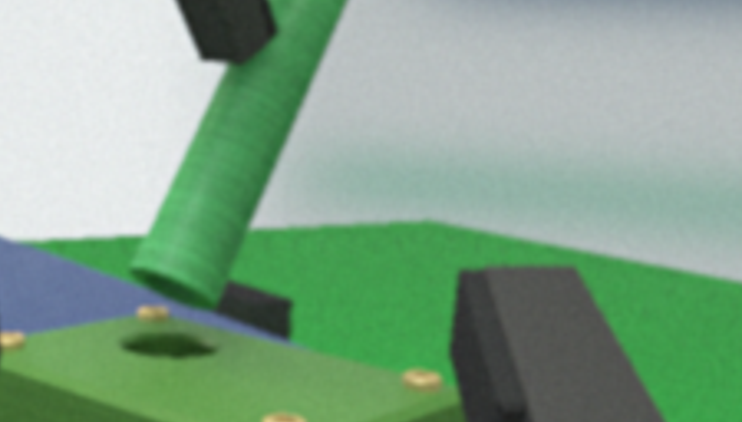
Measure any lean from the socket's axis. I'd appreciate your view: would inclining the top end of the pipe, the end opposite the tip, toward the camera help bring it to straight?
Yes
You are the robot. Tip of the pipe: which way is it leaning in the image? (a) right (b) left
b
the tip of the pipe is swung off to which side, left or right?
left
